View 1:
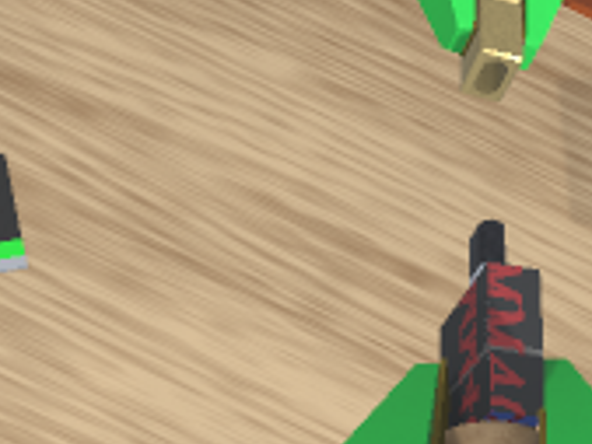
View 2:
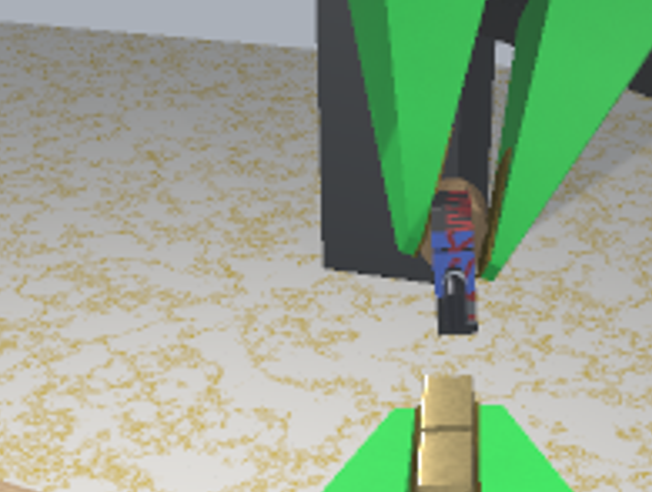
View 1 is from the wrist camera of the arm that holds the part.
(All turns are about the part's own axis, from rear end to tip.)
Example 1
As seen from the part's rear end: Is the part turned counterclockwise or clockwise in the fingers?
Clockwise
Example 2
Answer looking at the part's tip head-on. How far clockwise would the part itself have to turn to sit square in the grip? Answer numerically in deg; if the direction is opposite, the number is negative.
23
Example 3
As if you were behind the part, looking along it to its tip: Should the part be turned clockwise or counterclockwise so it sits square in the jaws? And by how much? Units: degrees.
Counterclockwise, 23°
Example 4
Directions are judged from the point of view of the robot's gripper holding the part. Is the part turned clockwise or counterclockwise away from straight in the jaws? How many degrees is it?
Clockwise, 23°
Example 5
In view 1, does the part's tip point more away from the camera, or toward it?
Away
